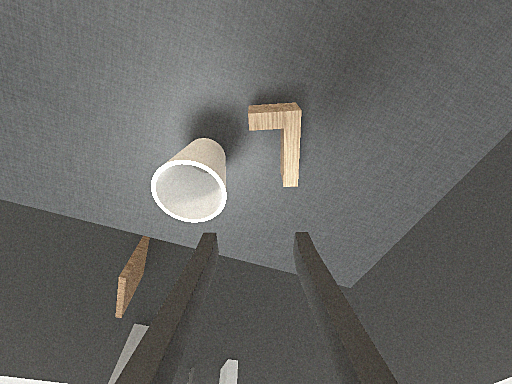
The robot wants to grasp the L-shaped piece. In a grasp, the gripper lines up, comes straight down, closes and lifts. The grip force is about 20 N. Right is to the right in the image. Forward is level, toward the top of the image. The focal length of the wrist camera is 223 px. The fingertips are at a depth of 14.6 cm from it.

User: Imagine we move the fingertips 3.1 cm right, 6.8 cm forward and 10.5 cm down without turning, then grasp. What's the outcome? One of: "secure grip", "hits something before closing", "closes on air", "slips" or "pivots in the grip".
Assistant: hits something before closing
